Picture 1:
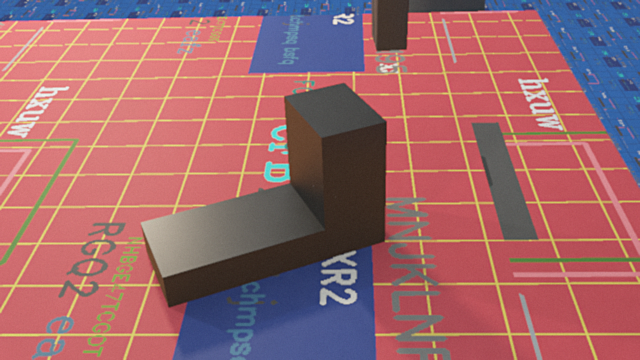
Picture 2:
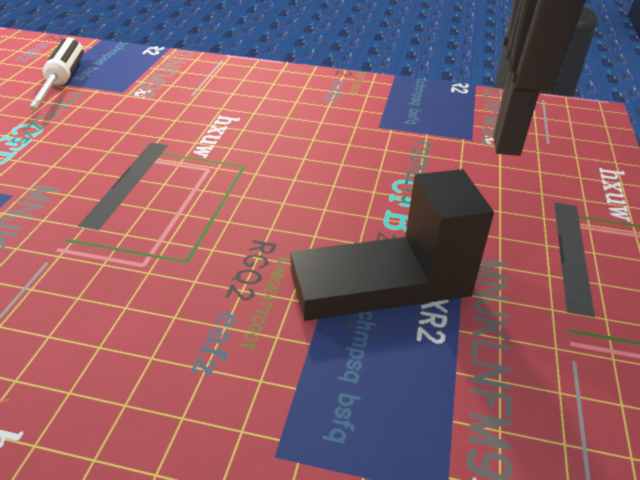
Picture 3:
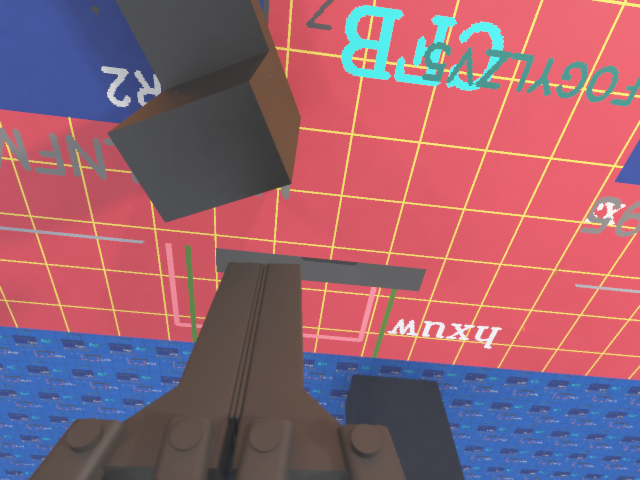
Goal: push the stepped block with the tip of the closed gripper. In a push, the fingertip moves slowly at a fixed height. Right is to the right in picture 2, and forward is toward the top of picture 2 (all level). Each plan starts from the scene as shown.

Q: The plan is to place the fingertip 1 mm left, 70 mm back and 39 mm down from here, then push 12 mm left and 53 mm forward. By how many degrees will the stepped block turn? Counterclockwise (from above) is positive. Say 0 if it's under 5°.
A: 24

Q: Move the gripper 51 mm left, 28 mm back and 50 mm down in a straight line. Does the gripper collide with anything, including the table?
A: Yes.

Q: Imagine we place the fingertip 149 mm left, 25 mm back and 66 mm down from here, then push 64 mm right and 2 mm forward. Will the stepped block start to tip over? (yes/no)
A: no
